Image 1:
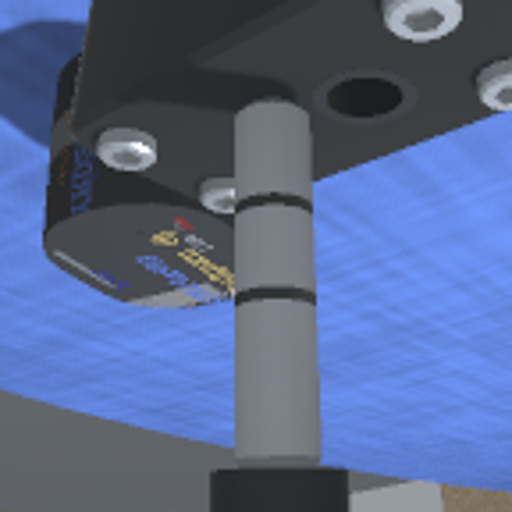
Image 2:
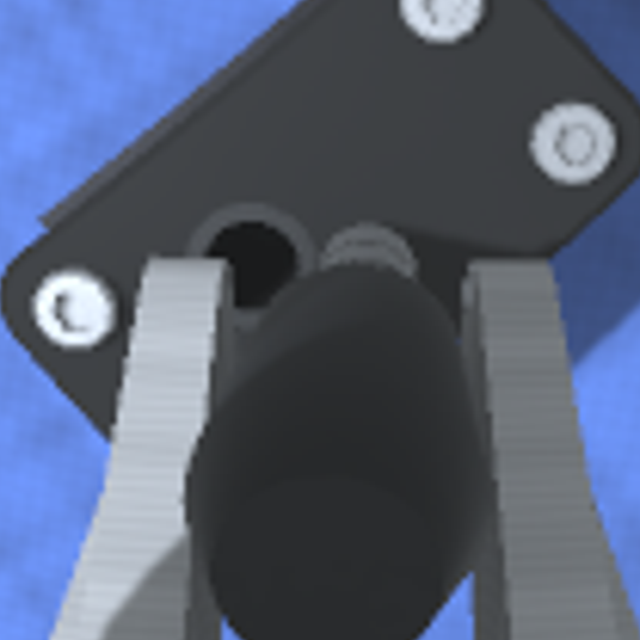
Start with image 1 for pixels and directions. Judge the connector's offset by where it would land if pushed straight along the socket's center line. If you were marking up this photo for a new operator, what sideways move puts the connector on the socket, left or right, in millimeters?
Right, 8 mm

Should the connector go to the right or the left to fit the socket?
It should go to the right.

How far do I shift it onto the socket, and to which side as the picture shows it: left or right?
8 mm to the right

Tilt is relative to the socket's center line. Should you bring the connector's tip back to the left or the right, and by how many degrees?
The right, 1.8°

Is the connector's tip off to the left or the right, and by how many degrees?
The left, 1.8°

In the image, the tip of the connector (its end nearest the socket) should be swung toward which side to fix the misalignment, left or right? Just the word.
right
